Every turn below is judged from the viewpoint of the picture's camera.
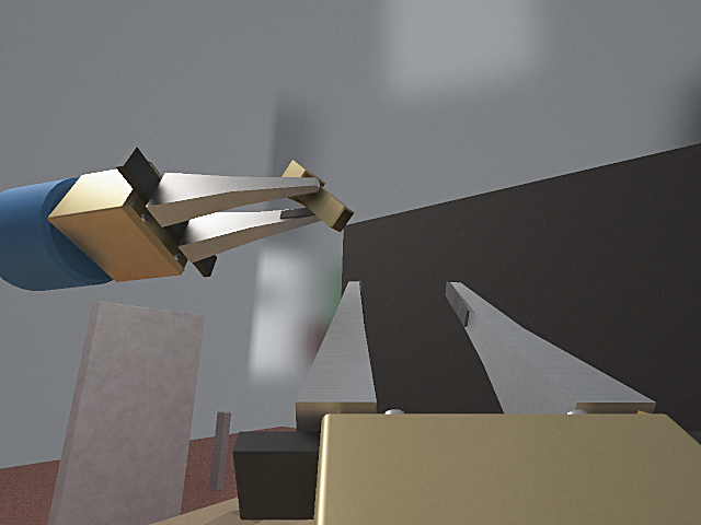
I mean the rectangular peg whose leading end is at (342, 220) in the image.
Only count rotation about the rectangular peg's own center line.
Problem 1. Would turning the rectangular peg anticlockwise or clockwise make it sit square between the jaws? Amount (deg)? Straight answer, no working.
clockwise, 31°
